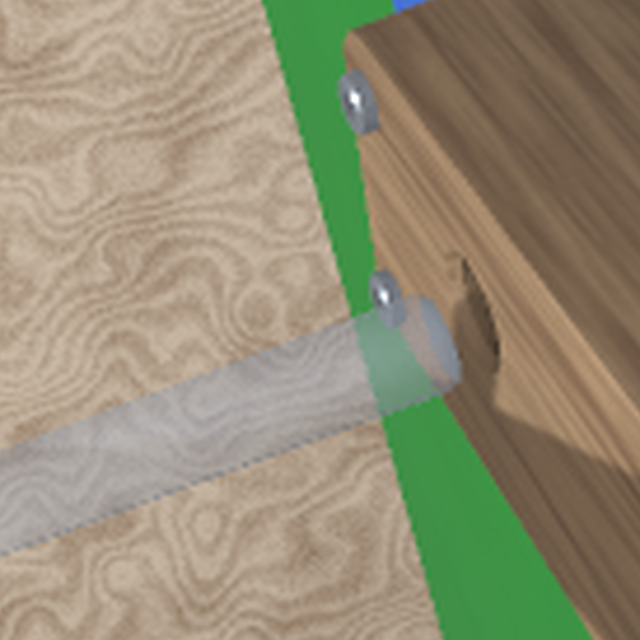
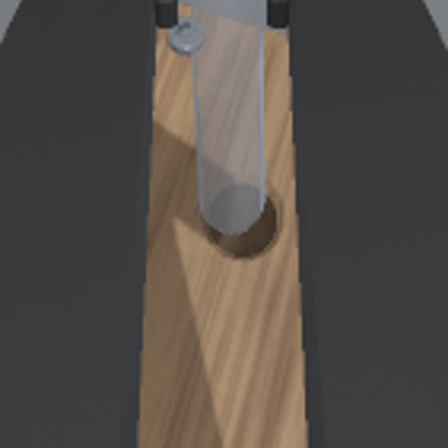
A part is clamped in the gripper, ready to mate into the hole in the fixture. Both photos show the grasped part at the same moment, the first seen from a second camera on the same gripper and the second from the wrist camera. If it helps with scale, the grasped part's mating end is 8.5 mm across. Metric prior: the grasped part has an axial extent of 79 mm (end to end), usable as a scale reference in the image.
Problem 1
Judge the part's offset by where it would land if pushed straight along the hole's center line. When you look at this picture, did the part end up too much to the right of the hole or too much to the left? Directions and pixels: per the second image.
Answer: left
